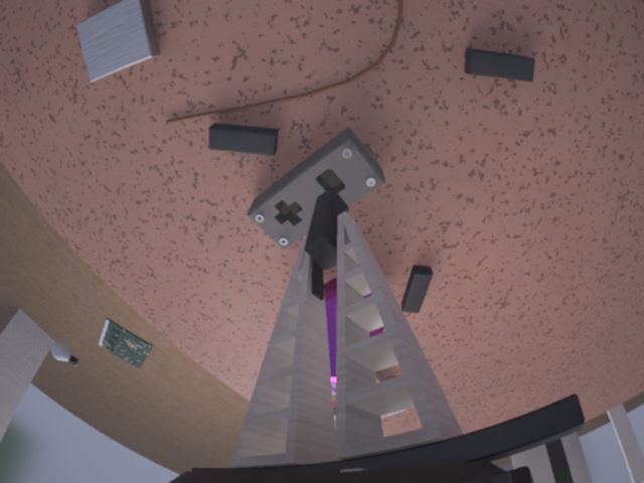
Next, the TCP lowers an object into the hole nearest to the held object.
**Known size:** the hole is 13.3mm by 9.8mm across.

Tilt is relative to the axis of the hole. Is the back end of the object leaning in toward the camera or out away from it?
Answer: away
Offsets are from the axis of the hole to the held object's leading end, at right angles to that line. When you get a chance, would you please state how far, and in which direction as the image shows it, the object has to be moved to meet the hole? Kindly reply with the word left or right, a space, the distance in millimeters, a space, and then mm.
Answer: left 1.6 mm
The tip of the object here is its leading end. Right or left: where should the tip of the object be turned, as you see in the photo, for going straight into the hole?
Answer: left
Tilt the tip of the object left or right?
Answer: Left
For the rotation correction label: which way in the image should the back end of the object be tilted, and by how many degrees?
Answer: Right, 3.1°
